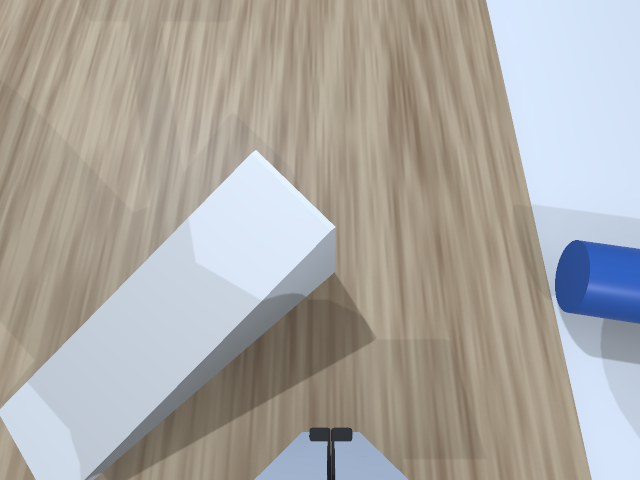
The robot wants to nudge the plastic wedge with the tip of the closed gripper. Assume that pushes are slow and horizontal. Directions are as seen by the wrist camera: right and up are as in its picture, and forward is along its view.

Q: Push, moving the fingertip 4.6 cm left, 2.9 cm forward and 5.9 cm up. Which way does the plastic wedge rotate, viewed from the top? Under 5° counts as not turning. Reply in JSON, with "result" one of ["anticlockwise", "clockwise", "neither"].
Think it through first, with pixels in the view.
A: The push goes from [330, 442] to [208, 252].
In the view, it goes mostly up.
The center of mass is at [207, 296]. Projected to the push's height, it's at [211, 302].
The push's line passes right of the center of mass.
Pushing up, right of the center of mass, turns it counterclockwise.
Answer: {"result": "anticlockwise"}
